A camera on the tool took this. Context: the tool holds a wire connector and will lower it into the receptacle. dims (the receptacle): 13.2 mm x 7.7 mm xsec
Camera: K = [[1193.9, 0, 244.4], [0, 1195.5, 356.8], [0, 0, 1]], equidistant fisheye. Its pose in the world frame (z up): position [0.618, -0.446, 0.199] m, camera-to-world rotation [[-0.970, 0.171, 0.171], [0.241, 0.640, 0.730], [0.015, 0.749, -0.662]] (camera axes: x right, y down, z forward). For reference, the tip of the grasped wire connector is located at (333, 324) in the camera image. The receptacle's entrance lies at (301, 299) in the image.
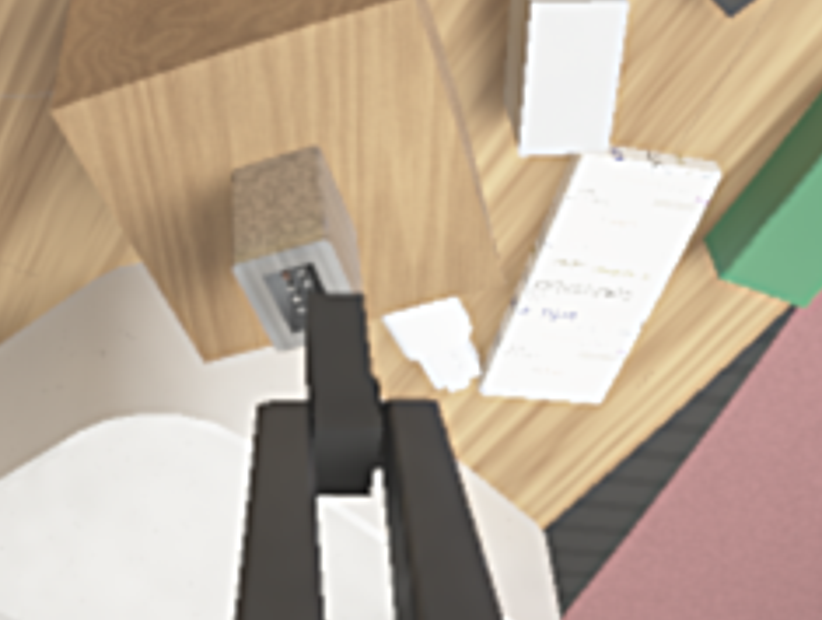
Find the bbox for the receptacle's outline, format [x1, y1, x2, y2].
[261, 261, 340, 334]
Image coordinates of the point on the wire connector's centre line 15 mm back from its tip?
(340, 411)
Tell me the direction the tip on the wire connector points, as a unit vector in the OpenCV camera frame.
[-0.01, -0.76, 0.66]
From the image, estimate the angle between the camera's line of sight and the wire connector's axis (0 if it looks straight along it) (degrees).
47.7
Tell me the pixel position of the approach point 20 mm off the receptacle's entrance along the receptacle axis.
(308, 405)
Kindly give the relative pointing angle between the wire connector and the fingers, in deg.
0.7
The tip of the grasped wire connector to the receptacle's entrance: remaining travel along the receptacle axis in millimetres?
12 mm
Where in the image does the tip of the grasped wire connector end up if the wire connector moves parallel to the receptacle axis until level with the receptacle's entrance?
(327, 260)
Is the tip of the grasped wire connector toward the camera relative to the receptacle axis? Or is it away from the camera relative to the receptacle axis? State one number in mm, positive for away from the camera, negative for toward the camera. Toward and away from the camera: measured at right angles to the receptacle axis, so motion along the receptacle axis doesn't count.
-7
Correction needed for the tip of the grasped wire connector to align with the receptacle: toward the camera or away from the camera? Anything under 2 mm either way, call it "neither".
Away
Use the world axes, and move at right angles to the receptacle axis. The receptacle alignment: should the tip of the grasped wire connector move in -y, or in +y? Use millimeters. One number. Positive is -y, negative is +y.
-7
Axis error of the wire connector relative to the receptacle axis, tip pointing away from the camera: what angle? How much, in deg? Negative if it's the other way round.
-0.5
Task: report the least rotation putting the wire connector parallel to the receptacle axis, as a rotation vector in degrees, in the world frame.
[0, 0, 0]
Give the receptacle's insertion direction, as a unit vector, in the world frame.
[0.00, 0.00, -1.00]
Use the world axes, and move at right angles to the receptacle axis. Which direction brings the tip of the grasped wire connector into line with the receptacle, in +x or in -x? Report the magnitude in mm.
5 mm +x
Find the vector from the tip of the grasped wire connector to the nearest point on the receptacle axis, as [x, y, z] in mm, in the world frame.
[5.1, 6.7, 0.0]
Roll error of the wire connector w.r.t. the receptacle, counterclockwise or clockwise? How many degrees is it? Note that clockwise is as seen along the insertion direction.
20.7° clockwise
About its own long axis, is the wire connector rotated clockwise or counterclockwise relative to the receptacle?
Clockwise
